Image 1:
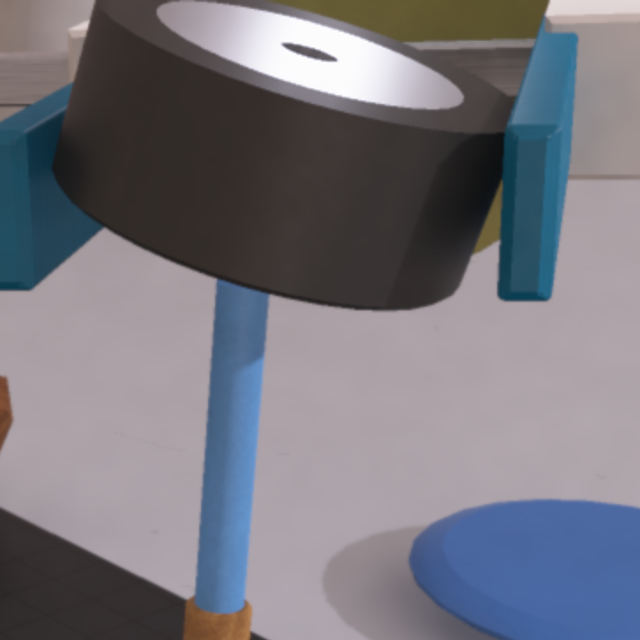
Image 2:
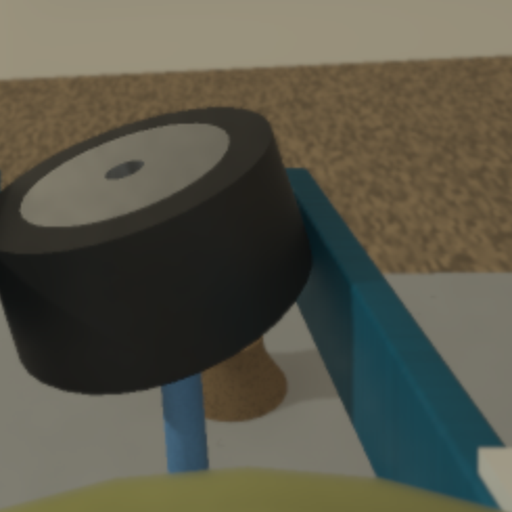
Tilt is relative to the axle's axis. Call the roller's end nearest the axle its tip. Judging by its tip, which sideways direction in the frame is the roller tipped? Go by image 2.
Right
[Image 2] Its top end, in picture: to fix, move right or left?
right
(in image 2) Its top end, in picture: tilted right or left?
left
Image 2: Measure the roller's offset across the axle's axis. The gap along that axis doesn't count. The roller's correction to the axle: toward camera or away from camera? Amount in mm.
Toward camera, 4 mm.
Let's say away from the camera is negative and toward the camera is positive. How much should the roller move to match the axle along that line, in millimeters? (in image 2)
+4 mm
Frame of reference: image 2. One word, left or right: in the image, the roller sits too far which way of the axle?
left
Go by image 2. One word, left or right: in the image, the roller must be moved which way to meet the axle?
right
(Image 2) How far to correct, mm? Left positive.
-1 mm
